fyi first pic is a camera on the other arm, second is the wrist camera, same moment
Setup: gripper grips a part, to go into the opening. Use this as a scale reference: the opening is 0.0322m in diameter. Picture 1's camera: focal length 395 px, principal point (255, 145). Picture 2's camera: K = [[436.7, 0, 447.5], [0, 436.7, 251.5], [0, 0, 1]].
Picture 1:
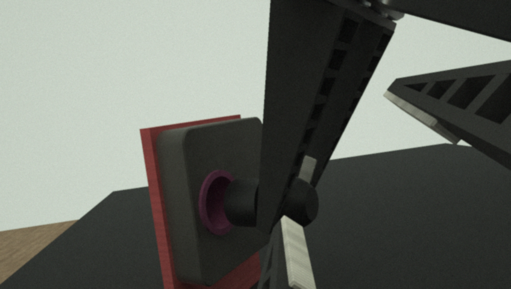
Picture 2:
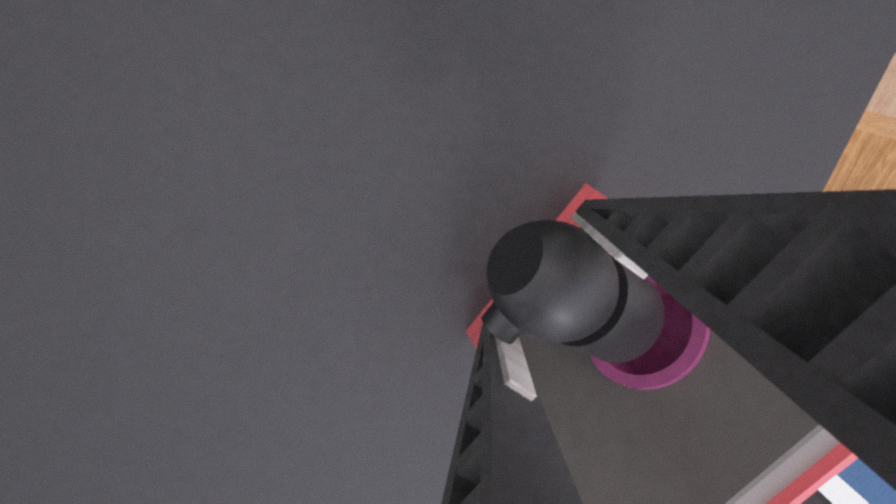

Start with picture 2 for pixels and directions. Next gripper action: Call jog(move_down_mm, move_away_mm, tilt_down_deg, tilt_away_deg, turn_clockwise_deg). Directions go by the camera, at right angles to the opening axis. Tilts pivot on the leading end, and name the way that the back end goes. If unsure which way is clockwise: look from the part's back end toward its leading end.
jog(-1.2, -0.6, 0, 0, 0)
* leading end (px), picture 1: (236, 202)
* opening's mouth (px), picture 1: (221, 202)
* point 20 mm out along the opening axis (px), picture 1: (249, 202)
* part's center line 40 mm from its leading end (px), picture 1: (296, 203)
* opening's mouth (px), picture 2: (639, 323)
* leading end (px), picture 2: (619, 317)
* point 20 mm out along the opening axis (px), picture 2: (605, 305)
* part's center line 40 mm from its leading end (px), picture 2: (537, 273)
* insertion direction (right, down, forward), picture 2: [0.74, 0.37, 0.56]
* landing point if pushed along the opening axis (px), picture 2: (635, 326)
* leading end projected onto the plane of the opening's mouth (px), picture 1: (223, 202)
